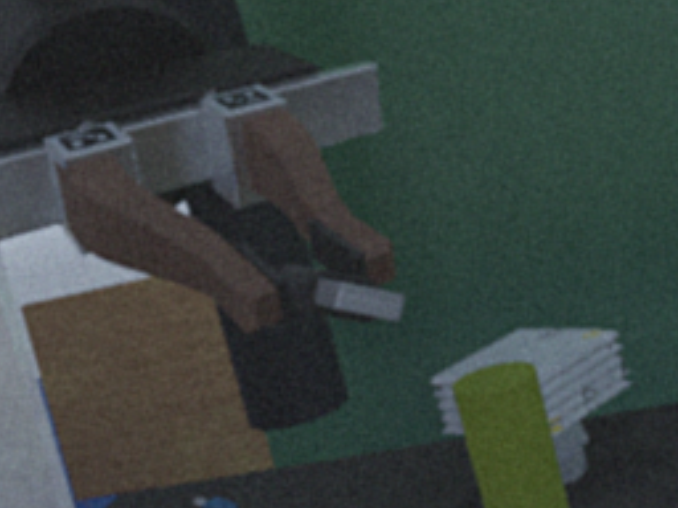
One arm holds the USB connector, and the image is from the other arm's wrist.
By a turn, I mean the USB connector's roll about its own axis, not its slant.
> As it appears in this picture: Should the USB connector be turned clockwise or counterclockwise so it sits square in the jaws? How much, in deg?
counterclockwise, 29°
